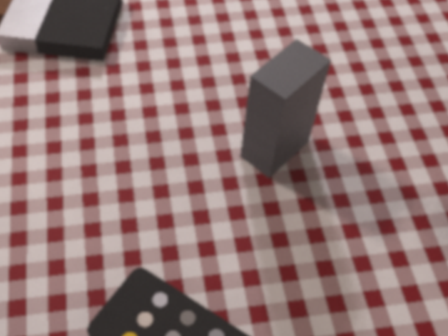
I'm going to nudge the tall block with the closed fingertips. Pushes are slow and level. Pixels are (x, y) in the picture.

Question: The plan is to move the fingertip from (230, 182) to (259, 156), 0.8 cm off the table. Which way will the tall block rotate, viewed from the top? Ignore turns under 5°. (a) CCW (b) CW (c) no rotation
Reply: c
